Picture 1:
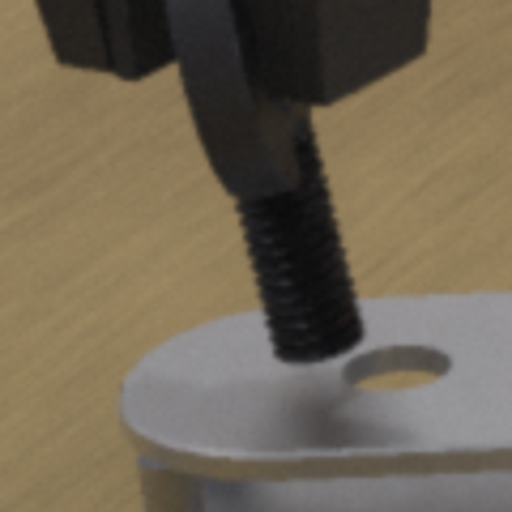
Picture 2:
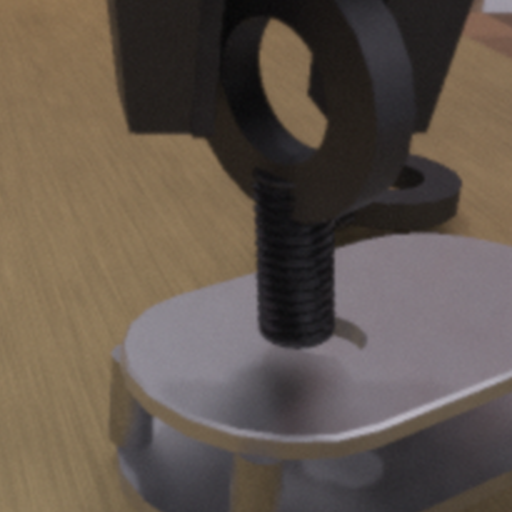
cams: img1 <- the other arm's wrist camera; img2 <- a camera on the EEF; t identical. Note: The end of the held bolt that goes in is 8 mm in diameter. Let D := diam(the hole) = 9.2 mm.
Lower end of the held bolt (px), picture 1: (320, 346)
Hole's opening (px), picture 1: (396, 367)
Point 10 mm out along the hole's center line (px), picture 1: (383, 255)
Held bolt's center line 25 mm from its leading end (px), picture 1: (246, 57)
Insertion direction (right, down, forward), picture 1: [0.08, 0.89, 0.45]
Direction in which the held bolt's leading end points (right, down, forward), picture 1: [0.21, 0.89, 0.41]
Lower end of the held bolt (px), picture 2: (296, 329)
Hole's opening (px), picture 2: (323, 334)
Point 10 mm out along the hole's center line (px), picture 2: (333, 250)
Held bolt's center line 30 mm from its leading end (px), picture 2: (290, 56)
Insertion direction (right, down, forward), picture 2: [0.00, 0.92, 0.38]
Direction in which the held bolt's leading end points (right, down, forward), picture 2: [0.12, 0.90, 0.43]
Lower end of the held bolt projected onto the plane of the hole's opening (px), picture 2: (293, 354)
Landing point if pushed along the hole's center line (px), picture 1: (324, 379)

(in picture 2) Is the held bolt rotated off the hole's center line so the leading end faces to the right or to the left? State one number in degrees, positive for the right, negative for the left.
5.9

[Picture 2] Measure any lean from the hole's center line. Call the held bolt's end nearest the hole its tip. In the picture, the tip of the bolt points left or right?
right

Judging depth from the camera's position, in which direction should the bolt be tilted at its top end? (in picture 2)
Away from the camera's position

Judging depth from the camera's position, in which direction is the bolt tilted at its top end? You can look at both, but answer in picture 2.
Toward the camera's position

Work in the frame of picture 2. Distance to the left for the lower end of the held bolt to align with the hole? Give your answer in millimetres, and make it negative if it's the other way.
-3

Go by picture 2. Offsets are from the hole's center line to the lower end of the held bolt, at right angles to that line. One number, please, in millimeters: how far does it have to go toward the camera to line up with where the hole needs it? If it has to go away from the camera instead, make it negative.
-5 mm

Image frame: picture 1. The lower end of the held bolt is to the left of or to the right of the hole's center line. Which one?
Left

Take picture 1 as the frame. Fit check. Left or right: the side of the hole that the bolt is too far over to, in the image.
Left
